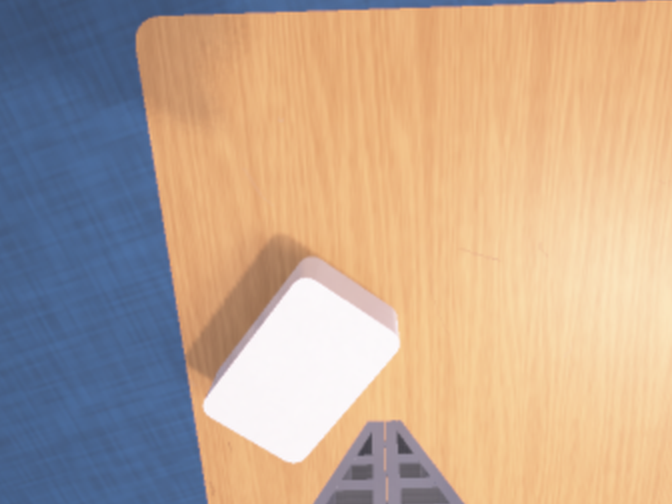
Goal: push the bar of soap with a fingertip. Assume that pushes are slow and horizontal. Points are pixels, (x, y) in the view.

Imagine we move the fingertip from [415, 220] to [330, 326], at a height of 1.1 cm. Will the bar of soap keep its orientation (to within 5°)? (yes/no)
yes

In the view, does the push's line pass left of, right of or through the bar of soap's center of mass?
Through it

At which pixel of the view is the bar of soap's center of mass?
[302, 361]

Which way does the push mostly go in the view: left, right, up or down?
down
